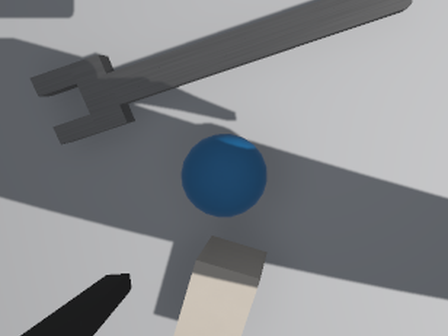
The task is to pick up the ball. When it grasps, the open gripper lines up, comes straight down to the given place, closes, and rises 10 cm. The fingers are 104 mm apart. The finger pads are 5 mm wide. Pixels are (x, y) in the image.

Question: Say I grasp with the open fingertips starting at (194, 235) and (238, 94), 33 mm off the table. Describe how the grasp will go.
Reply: It's held firmly, and lifts cleanly.
